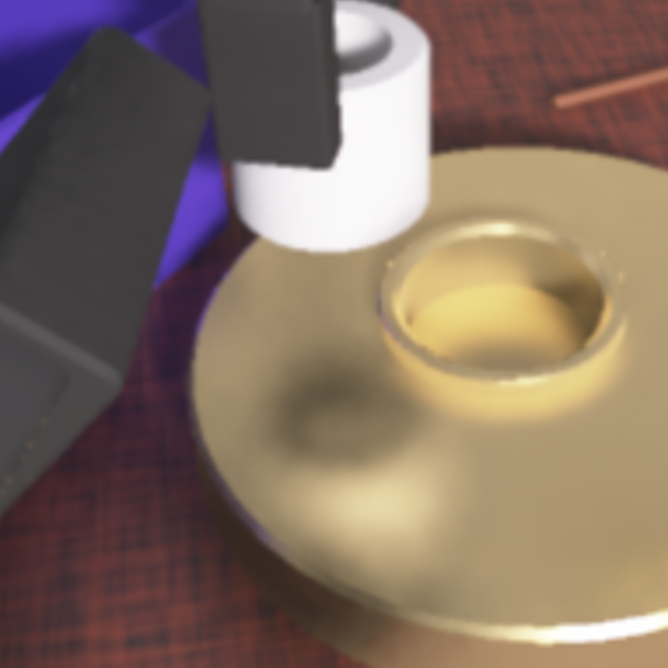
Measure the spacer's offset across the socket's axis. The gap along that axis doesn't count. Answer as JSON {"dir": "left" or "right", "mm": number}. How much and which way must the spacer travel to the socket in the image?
{"dir": "right", "mm": 31.9}

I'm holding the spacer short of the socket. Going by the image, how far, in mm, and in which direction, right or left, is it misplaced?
31.9 mm, left

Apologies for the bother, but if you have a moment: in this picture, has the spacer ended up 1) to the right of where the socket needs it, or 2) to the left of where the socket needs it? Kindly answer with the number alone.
2

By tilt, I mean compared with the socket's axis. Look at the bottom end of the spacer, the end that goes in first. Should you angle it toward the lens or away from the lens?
away
